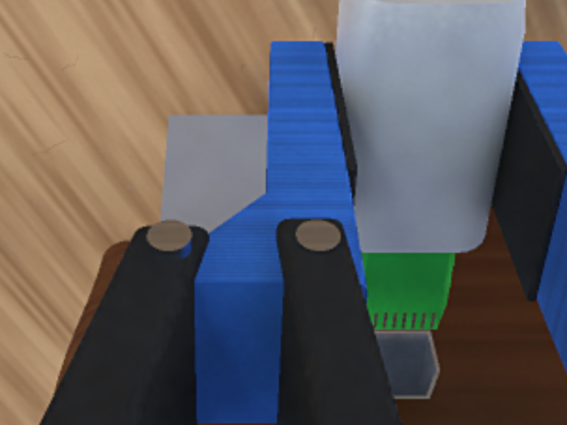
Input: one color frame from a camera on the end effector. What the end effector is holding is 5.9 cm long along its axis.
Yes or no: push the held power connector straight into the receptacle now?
Yes. It's lined up and straight, so push it straight in.
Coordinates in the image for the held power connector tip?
(391, 299)
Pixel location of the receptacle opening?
(383, 363)
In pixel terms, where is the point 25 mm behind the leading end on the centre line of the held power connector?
(407, 179)
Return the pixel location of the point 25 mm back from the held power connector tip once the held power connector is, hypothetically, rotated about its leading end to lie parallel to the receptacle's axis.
(408, 179)
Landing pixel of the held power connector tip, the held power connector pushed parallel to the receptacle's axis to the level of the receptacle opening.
(382, 363)
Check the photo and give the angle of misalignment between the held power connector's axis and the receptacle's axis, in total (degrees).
0.2
